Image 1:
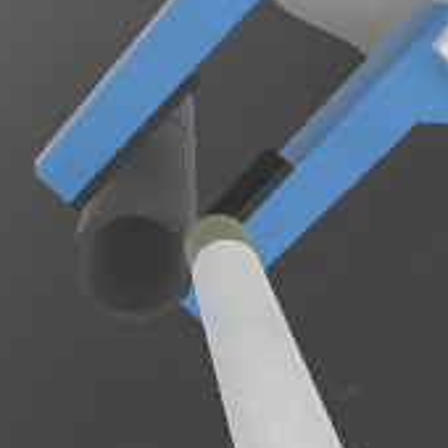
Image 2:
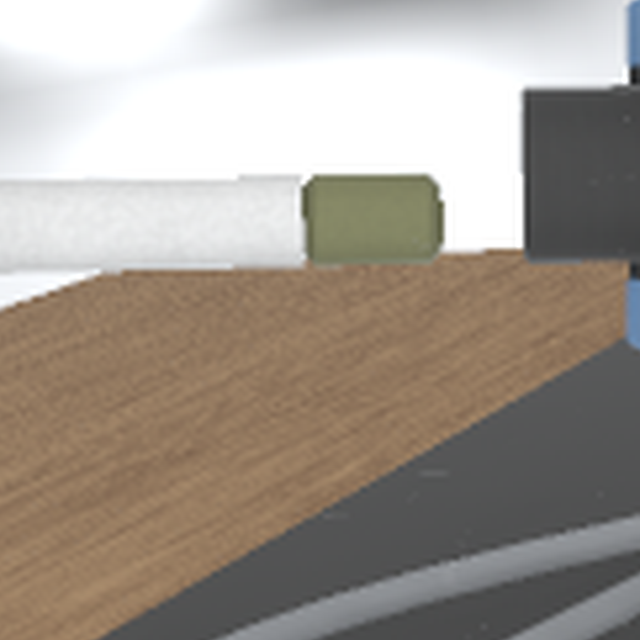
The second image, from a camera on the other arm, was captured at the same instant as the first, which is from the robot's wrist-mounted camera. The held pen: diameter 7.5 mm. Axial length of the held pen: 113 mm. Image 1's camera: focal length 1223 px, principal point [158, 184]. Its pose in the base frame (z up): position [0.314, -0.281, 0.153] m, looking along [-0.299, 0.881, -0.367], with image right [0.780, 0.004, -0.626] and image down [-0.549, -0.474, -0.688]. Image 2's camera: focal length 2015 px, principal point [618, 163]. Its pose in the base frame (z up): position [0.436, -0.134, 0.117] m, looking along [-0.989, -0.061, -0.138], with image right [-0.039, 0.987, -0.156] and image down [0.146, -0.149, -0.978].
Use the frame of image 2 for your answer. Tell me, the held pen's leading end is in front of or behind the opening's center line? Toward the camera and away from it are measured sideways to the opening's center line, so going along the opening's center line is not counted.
In front
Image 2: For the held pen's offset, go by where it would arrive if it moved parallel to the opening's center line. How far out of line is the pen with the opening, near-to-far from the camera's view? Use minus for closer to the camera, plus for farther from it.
-10.7 mm
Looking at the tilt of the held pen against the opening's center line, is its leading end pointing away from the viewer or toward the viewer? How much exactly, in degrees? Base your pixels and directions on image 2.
6 degrees away
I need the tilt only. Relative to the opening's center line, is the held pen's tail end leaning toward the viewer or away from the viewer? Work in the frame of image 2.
Toward
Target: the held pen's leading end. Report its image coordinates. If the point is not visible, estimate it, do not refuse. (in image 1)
[216, 243]
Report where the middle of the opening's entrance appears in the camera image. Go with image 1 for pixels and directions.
[134, 264]
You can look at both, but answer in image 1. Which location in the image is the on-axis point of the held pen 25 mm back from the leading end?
[241, 316]
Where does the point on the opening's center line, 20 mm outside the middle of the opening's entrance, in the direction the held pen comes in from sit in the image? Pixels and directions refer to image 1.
[127, 333]
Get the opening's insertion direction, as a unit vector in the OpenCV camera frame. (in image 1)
[0.02, -0.31, 0.95]
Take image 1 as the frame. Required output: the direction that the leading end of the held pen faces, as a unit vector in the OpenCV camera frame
[-0.05, -0.24, 0.97]
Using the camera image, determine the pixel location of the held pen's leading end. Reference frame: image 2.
[441, 217]
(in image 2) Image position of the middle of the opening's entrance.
[523, 175]
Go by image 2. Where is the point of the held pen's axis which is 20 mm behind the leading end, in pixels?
[192, 222]
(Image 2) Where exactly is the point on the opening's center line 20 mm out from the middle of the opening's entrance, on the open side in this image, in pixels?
[293, 179]
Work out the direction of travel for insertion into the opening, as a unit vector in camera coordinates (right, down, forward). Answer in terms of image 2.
[1.00, -0.02, 0.06]
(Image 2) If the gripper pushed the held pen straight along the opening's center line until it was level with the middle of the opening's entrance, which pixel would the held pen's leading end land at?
[524, 216]
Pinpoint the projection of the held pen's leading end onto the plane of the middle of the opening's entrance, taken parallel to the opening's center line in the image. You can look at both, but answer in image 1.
[214, 222]
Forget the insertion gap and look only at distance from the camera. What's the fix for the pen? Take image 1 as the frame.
Move it away from the camera.
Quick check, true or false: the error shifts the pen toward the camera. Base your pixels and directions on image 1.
True
